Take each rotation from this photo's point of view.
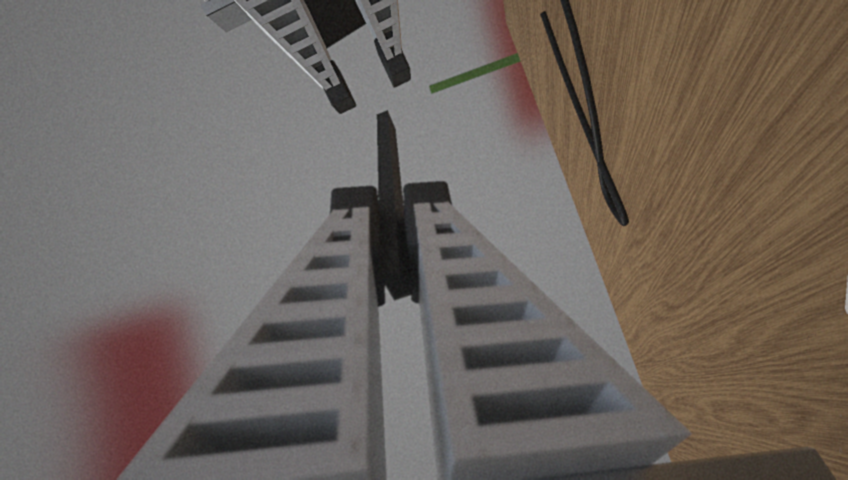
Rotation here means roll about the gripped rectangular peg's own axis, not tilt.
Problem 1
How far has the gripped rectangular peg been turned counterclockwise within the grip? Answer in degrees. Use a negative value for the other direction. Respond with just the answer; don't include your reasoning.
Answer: 19

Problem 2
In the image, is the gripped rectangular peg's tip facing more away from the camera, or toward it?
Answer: Away

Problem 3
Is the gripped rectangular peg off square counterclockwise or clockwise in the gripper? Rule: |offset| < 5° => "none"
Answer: Counterclockwise
